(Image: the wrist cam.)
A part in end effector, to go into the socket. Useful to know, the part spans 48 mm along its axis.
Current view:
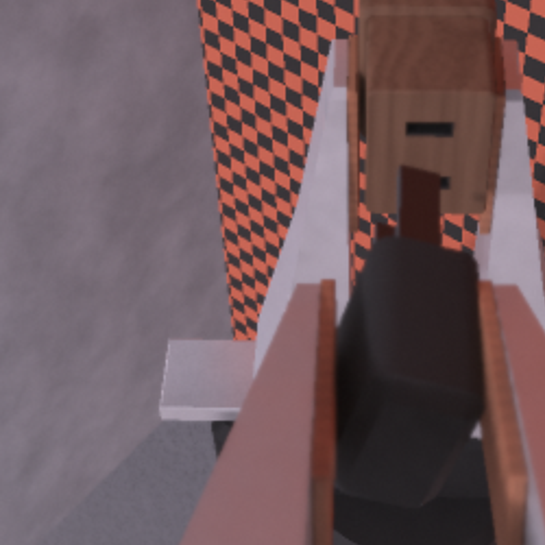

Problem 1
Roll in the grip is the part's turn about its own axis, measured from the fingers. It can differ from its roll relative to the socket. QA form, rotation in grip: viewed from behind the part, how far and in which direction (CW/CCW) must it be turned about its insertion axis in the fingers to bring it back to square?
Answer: 16° CCW
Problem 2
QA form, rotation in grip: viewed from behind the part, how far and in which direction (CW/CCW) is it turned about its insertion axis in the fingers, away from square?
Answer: 16° CW
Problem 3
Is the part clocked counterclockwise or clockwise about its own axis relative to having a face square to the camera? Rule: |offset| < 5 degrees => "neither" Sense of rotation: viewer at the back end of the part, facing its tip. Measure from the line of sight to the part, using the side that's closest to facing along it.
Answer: Clockwise
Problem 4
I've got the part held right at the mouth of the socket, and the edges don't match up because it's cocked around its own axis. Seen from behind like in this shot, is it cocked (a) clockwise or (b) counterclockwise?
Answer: a
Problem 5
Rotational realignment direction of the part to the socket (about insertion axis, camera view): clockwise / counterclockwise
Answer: counterclockwise
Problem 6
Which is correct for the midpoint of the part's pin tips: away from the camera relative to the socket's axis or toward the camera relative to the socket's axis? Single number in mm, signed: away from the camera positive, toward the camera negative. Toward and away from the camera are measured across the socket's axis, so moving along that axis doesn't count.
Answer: -9.0
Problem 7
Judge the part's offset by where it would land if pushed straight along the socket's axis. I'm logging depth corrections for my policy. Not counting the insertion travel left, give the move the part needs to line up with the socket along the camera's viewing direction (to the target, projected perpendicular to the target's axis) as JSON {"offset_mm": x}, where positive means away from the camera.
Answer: {"offset_mm": 9.0}
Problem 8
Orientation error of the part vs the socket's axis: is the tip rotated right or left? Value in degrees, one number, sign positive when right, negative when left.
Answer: 1
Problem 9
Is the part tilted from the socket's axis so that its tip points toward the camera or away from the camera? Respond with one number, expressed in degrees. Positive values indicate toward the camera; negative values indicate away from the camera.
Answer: -3
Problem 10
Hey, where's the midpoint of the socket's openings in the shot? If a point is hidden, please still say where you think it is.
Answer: (428, 156)
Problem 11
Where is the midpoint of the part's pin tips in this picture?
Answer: (406, 199)
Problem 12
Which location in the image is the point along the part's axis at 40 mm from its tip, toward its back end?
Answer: (403, 409)
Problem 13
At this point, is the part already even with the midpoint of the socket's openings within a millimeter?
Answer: No
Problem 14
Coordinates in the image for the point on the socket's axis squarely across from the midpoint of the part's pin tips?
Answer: (431, 238)
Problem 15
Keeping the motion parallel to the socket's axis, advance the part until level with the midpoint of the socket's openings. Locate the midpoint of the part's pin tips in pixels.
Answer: (404, 118)
